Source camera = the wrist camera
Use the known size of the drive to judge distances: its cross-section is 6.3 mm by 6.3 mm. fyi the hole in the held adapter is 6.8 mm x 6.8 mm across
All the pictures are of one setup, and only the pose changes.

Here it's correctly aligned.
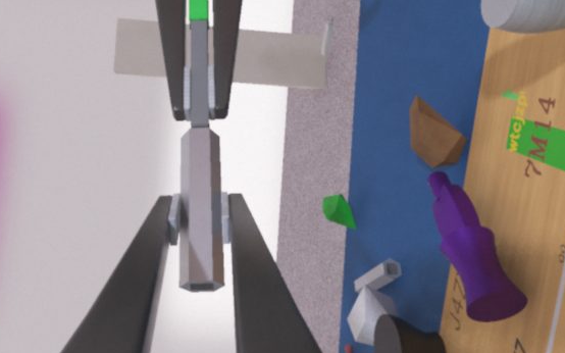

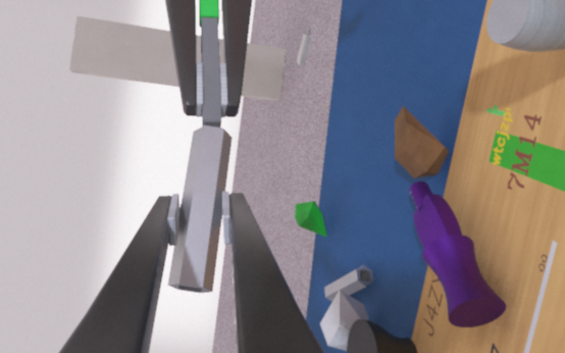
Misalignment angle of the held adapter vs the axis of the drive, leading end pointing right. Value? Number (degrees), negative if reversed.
9
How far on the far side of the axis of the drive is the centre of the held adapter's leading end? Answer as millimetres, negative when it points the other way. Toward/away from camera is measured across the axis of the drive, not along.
-1.7
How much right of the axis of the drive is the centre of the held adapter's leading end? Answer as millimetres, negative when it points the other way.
0.2
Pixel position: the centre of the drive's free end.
[211, 126]
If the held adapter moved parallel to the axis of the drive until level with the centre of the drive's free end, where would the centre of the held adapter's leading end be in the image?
[212, 123]
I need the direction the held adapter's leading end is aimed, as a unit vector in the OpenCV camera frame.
[0.13, -0.88, 0.46]

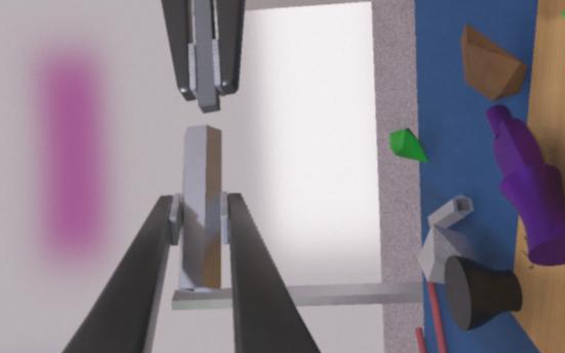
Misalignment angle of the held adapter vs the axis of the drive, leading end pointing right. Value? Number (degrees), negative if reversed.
4
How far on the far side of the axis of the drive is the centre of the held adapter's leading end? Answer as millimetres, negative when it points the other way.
3.4
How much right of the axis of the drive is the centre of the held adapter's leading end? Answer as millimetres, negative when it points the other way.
-2.5
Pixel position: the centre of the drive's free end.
[209, 109]
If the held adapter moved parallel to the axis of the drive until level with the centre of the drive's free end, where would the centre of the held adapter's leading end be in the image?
[202, 114]
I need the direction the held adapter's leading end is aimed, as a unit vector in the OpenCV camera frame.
[0.01, -0.90, 0.44]

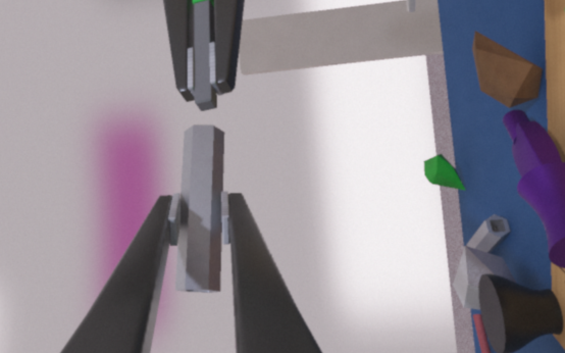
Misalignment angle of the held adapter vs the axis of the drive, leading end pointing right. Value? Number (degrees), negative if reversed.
3
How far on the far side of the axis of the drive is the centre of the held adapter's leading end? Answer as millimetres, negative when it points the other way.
-3.7
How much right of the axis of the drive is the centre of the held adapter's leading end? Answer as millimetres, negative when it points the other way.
-0.7
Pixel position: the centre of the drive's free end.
[206, 106]
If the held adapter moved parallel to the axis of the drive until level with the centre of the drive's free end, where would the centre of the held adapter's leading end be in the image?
[203, 100]
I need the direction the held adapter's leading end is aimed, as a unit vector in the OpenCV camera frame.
[0.03, -0.92, 0.38]
